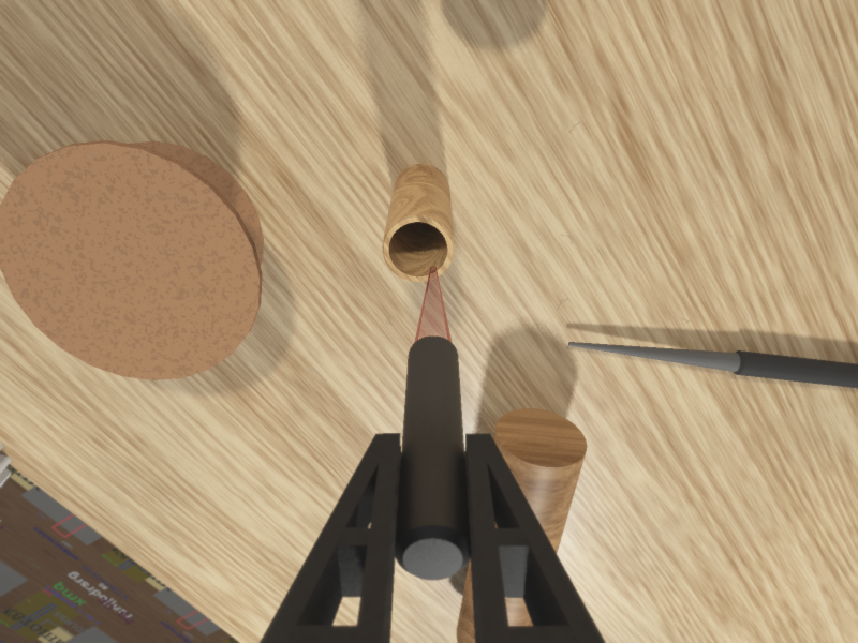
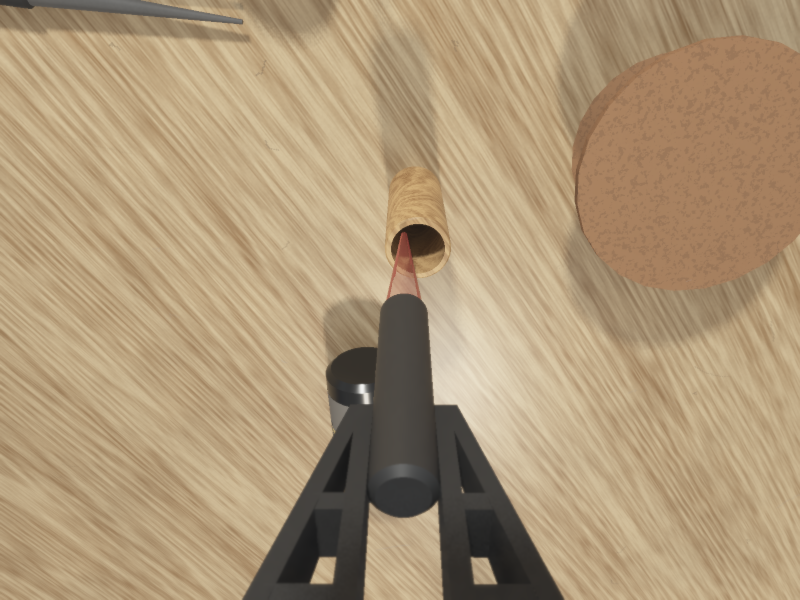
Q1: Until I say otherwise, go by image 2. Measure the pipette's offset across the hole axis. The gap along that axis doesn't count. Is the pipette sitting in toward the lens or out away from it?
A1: in
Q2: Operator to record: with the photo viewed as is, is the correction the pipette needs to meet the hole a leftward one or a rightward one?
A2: Rightward
